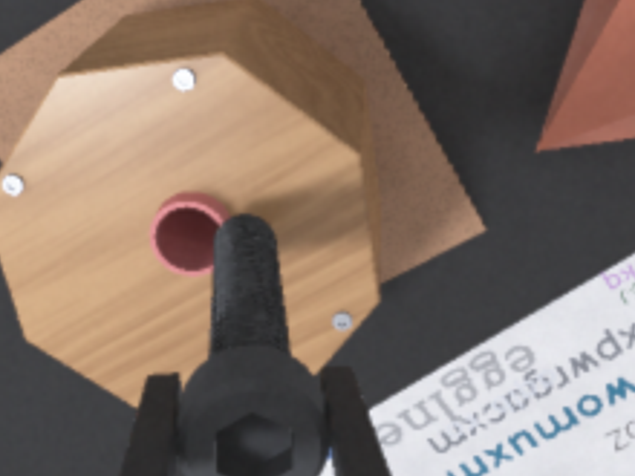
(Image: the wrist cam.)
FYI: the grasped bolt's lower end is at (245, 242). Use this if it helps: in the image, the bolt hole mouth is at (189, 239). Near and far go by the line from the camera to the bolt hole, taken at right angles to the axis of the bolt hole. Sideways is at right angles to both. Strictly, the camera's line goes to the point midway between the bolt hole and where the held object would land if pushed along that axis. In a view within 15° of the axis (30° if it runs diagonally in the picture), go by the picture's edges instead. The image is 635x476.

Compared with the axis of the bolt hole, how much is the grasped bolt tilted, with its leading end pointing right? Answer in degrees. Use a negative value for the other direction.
-6
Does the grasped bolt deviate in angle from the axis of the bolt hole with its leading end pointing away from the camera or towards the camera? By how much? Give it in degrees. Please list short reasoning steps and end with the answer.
Leading end at (245, 242)
50 mm back along its center line: (248, 323)
If it were straight, that would be at (216, 337)
The difference has a component of 23.7 px towards the camera
At about 4.26 px/mm, that's 23.7 / 4.26 = 5.6 mm
Its back end leans asin(5.6 / 50) = 6° that way, so its leading end points away from the camera
Answer: away, 6°
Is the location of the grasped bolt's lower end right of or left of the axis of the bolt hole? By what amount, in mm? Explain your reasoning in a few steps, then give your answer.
Leading end at (245, 242), bolt hole at (189, 239)
Gap along the axis ≈ 2.4 mm
Pushed straight in, it lands at (246, 239)
Its miss has a component of 53.2 px right
Scale that way ≈ 4.02 px/mm
Offset = 53.2 / 4.02 = 13.2 mm
Answer: right, 13.2 mm
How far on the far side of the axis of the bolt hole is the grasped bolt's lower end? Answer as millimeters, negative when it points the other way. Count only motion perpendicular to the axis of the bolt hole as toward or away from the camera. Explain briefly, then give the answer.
Leading end at (245, 242), bolt hole at (189, 239)
Gap along the axis ≈ 2.4 mm
Pushed straight in, it lands at (246, 239)
Its miss has a component of 20.9 px towards the camera
Scale that way ≈ 3.63 px/mm
Offset = 20.9 / 3.63 = 5.8 mm
Answer: -5.8
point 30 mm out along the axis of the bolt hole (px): (167, 291)
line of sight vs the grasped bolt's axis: 19°
